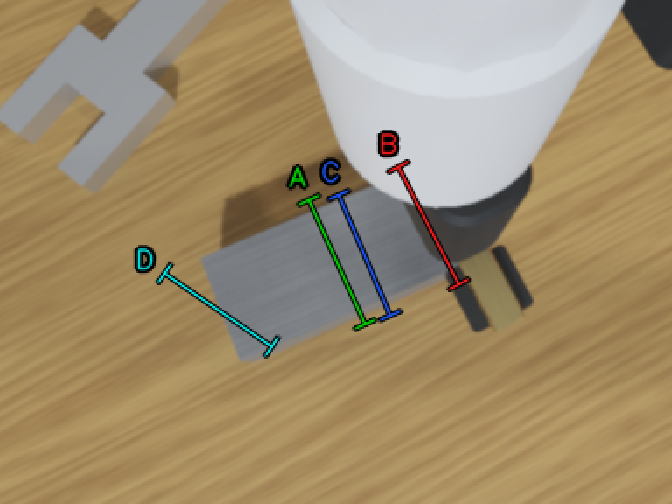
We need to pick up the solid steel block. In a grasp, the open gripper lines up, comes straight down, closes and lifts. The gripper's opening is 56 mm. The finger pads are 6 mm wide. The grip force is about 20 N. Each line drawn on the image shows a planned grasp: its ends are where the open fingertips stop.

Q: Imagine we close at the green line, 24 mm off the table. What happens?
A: It's held firmly, and lifts cleanly.
